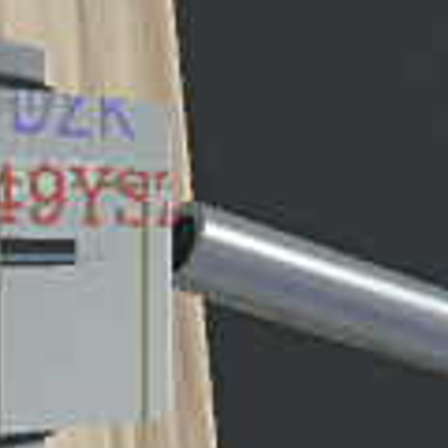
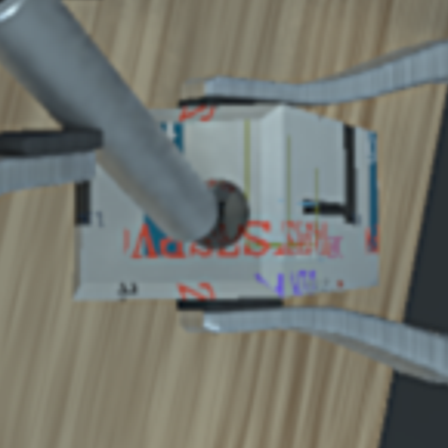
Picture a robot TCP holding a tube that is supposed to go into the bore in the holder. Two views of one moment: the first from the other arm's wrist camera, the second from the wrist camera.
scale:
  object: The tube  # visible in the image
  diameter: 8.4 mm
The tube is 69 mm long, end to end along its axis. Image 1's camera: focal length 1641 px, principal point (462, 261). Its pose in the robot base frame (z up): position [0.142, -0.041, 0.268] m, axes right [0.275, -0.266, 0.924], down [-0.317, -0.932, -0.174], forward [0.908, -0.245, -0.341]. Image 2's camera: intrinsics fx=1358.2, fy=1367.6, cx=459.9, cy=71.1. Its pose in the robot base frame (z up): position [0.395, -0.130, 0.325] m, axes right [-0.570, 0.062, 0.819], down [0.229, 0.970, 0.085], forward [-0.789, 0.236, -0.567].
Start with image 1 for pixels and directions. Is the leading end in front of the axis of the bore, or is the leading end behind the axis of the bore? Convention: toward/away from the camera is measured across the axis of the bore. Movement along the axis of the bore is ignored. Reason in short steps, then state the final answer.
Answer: Image 1: leading end at (178, 243), bore at (127, 240)
Image 2: leading end at (188, 212), bore at (216, 214)
Let g be the gap along the axis, d the offset away from image 1's camera, and s the offset downward in image 1
s ≈ 0.2 mm
In image 1 it looks 4.7 mm out along the axis: 0.81 g - 0.58 d = 4.7
In image 2 it looks 3.8 mm out along the axis: 0.37 g + 0.93 d + 0.09 s = 3.8
Solving: g = 6.8 mm, d = 1.4 mm
Final answer: behind

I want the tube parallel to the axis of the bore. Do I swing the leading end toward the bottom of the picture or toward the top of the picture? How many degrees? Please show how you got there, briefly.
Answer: Leading end at (178, 243)
30 mm back along its center line: (420, 323)
If it were straight, that would be at (405, 245)
The difference has a component of 77.4 px toward the bottom of the picture
At about 9.46 px/mm, that's 77.4 / 9.46 = 8.2 mm
Its back end leans asin(8.2 / 30) = 16° that way, so its leading end points toward the top of the picture
Final answer: down, 16 degrees

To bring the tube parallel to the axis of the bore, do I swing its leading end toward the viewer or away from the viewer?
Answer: toward

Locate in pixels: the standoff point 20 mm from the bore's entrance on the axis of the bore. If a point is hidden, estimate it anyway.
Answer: (295, 242)

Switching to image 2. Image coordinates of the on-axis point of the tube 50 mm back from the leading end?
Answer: (58, 63)

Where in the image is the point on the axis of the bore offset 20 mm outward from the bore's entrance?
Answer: (157, 210)

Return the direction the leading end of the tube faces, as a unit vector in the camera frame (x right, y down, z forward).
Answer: [0.08, 0.39, 0.92]

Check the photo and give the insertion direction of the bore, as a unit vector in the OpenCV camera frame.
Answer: [0.20, 0.12, 0.97]

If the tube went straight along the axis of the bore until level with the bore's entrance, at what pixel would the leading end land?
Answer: (207, 213)

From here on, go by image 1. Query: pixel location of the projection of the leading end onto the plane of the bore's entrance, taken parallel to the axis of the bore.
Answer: (118, 242)

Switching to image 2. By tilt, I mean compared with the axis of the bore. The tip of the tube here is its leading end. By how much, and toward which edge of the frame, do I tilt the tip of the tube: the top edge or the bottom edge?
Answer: 16° toward the top edge

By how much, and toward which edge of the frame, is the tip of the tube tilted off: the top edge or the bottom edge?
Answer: 16° toward the bottom edge
